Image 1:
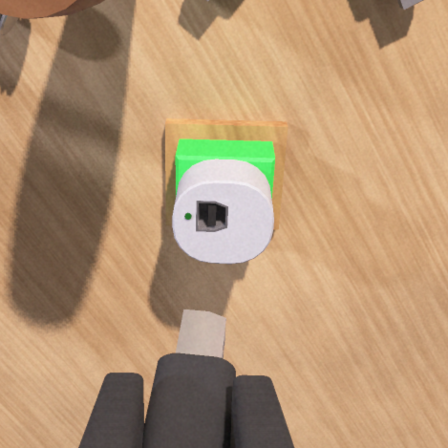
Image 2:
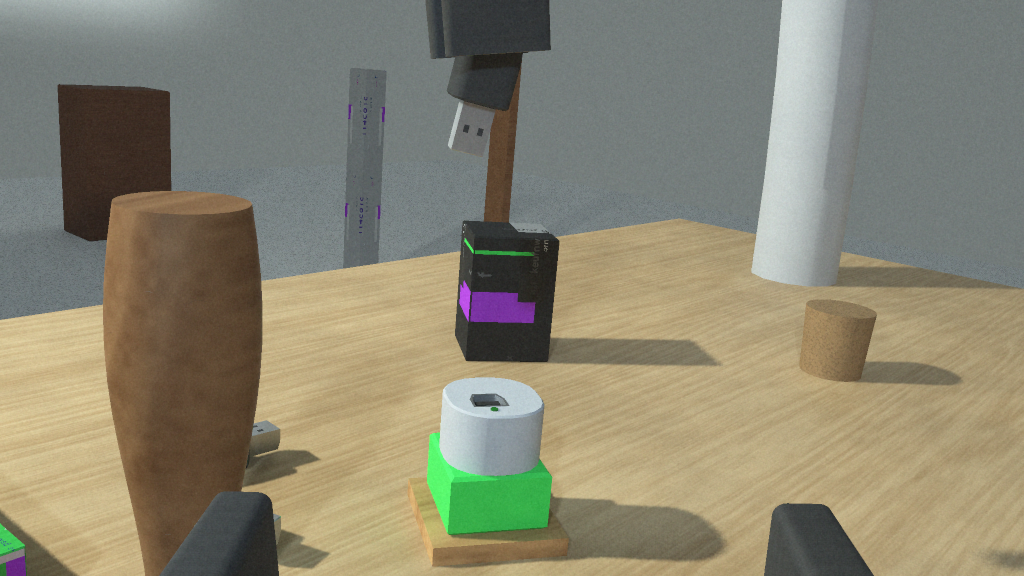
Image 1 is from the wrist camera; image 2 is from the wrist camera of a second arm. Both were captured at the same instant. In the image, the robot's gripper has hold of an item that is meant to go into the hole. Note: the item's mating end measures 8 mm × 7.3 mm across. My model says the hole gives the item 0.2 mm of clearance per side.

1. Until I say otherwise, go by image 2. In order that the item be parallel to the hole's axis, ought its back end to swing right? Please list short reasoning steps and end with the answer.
Tip at (463, 150)
20 mm back along its center line: (485, 68)
If it were straight, that would be at (469, 65)
The difference has a component of 16.6 px right
At about 4.24 px/mm, that's 16.6 / 4.24 = 3.9 mm
Its back end leans asin(3.9 / 20) = 11° that way, so its tip points left
So: No
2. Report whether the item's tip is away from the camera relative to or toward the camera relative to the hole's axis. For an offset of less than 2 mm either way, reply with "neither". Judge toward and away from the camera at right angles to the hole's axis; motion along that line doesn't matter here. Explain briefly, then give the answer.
Image 2: tip at (463, 150), hole at (487, 400)
Image 1: tip at (204, 326), hole at (211, 216)
Let g be the gap along the axis, d the offset away from image 2's camera, and s the offset to the right in image 2
s ≈ -10.7 mm
In image 2 it looks 59.3 mm out along the axis: 0.93 g + 0.37 d + 0.01 s = 59.3
In image 1 it looks 0.0 mm across the axis (right is positive): 0.97 d - 0.23 s = 0.0
Solving: g = 64.9 mm, d = -2.5 mm
So: Toward
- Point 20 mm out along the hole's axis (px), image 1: (209, 252)
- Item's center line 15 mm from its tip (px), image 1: (194, 397)
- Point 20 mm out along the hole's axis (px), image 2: (493, 327)
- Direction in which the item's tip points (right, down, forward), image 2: [-0.27, 0.93, 0.26]
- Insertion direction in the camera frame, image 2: [-0.08, 0.96, 0.25]
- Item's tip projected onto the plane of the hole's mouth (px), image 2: (447, 401)
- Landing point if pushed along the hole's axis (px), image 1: (214, 180)
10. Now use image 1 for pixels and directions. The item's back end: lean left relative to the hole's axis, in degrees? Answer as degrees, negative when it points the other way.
4
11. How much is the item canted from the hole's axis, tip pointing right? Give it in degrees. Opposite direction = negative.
4
